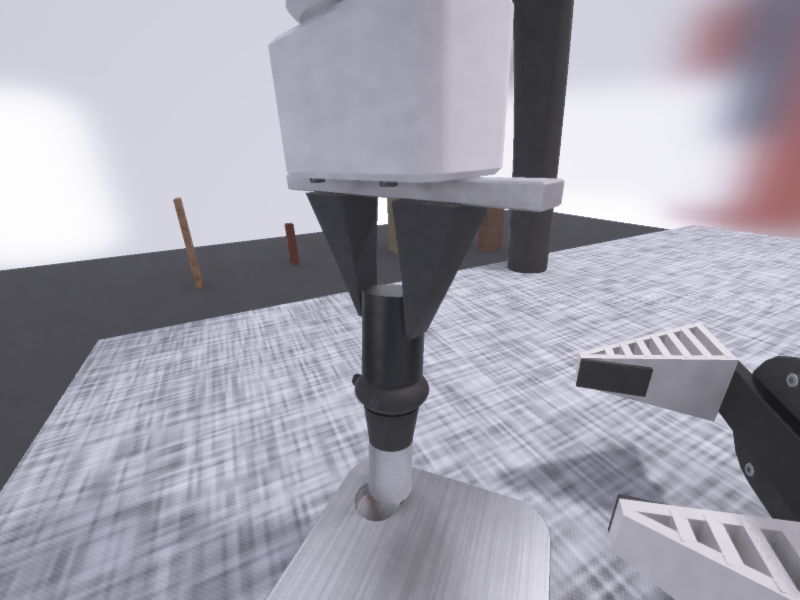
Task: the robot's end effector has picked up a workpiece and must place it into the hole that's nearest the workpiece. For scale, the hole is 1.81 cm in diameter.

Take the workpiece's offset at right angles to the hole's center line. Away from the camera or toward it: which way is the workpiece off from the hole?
away
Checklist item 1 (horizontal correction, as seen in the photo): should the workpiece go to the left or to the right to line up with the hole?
Left
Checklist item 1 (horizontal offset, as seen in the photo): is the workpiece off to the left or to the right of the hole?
Right
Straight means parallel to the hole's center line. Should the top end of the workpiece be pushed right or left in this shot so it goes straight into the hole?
Left.
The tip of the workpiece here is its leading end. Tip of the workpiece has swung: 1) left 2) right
1
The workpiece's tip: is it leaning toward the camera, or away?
toward
